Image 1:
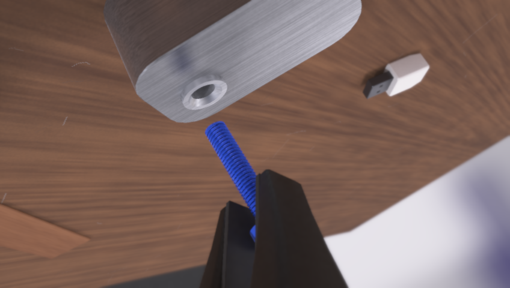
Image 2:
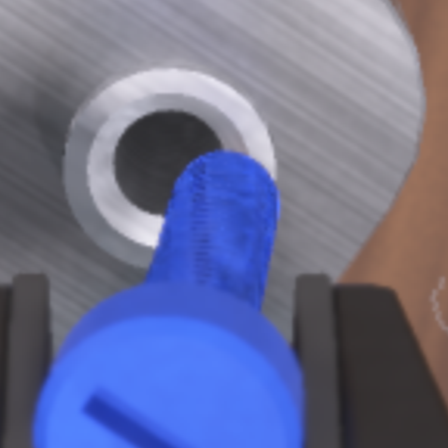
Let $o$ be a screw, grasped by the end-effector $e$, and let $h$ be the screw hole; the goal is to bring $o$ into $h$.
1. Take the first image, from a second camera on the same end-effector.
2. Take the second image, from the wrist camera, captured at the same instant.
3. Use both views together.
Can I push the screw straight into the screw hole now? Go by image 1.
No. Tilt the screw's tail end 4.3 deg to the left and 3.5 deg away from the viewer, pivoting on its leading end. Shift the screw 1.6 mm to the right and 2.9 mm toward the viewer. Then push it straight in.
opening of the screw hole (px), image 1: (205, 95)
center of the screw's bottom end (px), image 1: (214, 128)
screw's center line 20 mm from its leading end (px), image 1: (251, 189)
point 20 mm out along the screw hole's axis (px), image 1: (237, 159)
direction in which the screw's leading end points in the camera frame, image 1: [-0.49, -0.77, 0.40]
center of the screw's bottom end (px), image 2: (226, 199)
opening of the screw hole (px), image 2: (169, 171)
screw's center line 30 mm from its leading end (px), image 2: (175, 408)
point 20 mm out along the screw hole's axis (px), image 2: (168, 290)
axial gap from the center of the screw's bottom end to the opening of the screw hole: 8.3 mm
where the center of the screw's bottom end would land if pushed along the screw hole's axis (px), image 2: (223, 155)
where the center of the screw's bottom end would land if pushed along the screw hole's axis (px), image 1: (202, 102)

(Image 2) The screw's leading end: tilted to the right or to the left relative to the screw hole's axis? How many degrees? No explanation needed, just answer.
right, 5.5 deg

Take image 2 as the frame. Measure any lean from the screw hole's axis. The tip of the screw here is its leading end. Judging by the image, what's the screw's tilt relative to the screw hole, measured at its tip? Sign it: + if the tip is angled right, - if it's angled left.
5.5°
